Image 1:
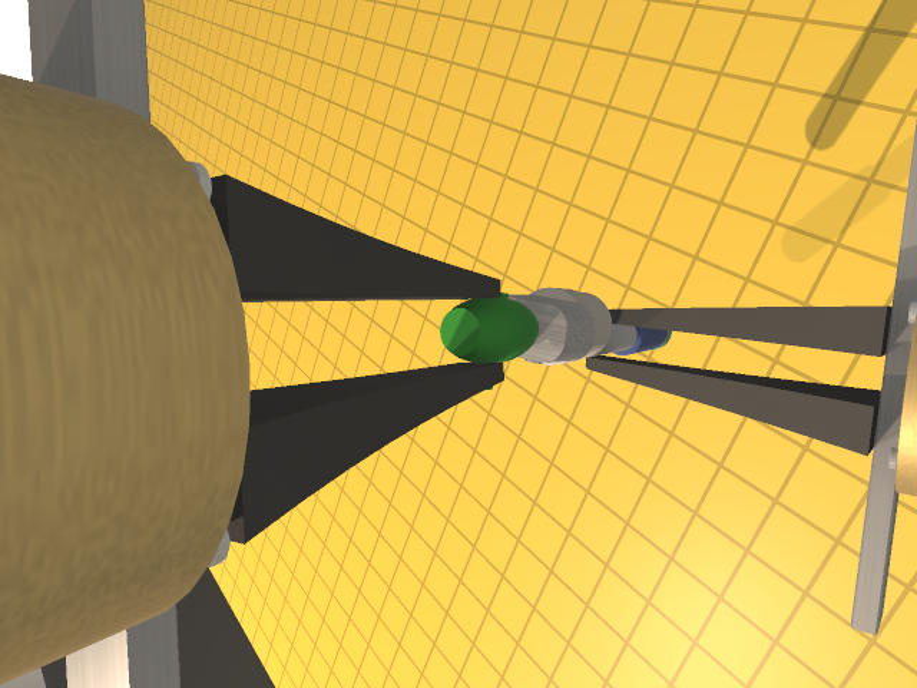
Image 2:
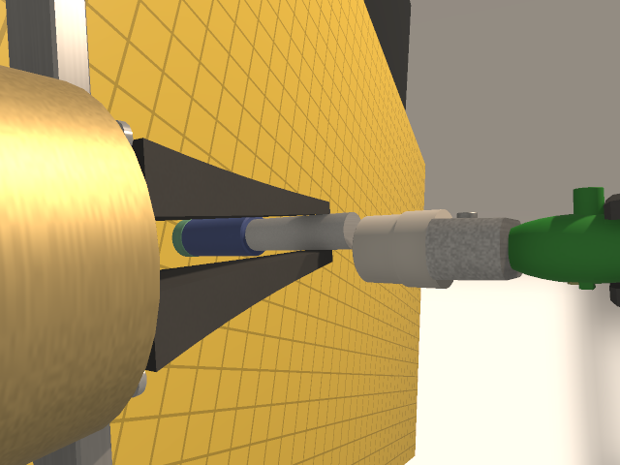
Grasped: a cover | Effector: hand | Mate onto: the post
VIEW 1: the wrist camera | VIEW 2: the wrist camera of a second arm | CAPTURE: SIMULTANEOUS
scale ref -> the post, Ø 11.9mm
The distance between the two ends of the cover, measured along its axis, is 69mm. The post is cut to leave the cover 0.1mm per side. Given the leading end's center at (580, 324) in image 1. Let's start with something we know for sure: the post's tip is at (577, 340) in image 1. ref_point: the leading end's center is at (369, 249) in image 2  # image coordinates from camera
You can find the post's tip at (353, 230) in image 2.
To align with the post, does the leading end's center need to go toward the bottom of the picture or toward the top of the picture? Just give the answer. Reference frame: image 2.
up
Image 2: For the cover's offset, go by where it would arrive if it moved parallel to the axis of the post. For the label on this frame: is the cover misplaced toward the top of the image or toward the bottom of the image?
Bottom
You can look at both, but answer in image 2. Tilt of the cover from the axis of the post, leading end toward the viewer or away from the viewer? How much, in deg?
0.0°
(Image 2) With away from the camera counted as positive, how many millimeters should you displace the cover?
3.2 mm
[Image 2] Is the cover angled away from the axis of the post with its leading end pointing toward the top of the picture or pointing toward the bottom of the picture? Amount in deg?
up, 0.5°
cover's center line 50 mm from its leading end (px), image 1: (502, 329)
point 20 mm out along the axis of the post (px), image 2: (412, 228)
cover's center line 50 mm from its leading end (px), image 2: (556, 248)
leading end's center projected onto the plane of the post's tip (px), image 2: (348, 249)
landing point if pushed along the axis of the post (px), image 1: (589, 324)
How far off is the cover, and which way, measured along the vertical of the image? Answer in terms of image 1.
4.8 mm toward the top
